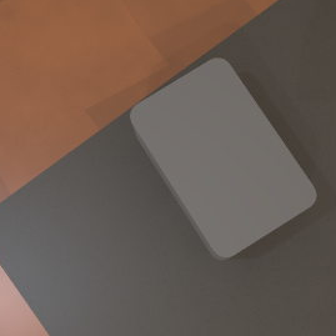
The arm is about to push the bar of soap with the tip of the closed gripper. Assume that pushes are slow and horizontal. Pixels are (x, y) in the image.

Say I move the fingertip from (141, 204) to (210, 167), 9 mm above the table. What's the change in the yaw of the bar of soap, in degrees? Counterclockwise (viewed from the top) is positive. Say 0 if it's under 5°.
0
